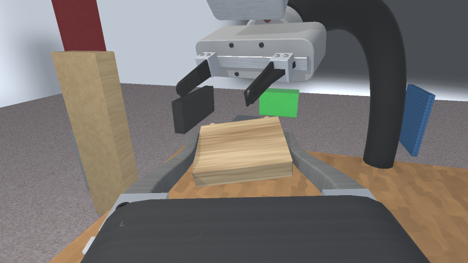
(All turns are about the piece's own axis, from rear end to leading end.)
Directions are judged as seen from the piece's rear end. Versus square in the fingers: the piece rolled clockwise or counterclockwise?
counterclockwise

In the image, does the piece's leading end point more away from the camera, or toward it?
away

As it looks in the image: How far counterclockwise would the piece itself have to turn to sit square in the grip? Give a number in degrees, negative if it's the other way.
-7
